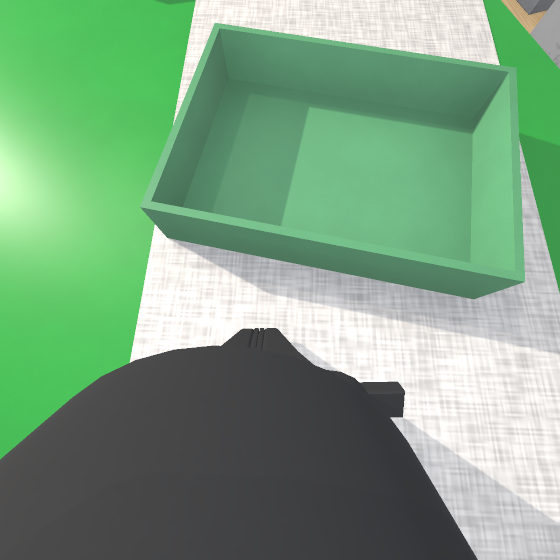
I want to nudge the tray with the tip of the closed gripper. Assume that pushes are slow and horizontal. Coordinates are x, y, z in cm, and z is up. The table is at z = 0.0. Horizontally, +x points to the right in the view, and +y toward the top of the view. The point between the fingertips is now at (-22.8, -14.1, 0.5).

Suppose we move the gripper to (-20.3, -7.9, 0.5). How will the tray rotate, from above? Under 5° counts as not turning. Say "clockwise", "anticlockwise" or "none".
none

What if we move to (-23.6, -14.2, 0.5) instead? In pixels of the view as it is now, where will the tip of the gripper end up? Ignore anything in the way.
(244, 333)
